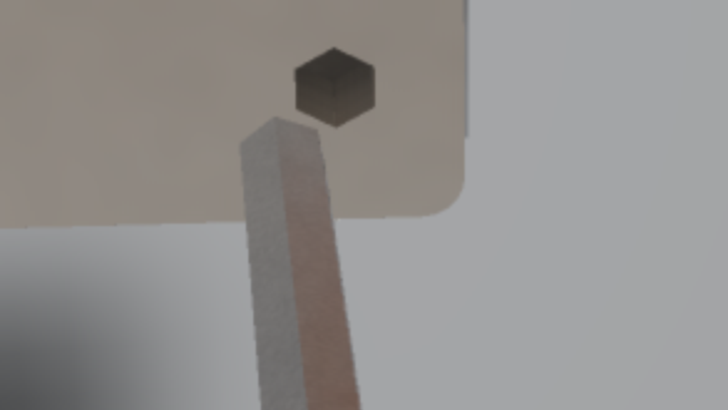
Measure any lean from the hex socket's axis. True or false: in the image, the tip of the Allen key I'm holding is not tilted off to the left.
False
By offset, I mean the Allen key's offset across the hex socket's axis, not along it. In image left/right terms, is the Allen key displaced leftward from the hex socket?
Yes
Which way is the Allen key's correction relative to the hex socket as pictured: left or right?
Right
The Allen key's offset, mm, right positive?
-4 mm
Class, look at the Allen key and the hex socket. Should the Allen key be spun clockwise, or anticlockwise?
clockwise
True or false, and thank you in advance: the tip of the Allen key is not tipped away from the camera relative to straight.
False
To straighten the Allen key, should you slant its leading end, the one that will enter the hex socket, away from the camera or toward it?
toward
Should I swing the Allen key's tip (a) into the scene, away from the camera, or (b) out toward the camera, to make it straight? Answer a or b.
b
